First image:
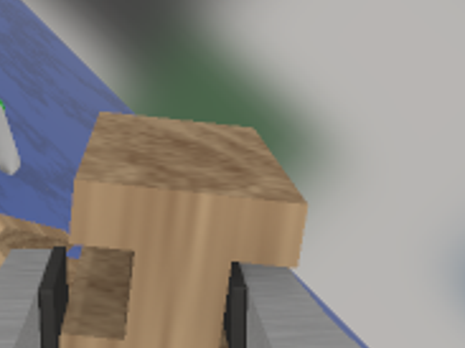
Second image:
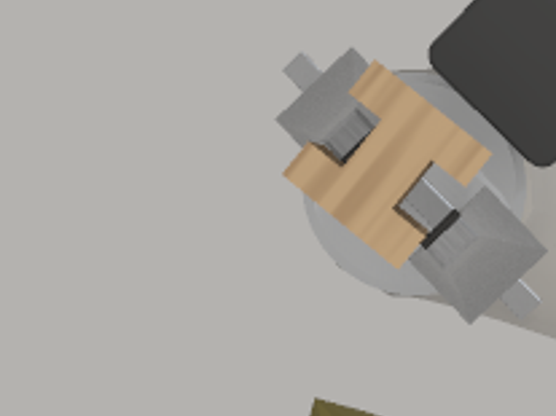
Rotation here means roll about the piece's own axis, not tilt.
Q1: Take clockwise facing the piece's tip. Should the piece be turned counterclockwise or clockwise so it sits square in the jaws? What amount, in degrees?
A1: 7.4 degrees clockwise
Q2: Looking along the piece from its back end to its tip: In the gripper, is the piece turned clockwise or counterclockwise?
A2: clockwise
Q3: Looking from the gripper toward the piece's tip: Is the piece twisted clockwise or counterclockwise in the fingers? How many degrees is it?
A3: 7.4 degrees clockwise
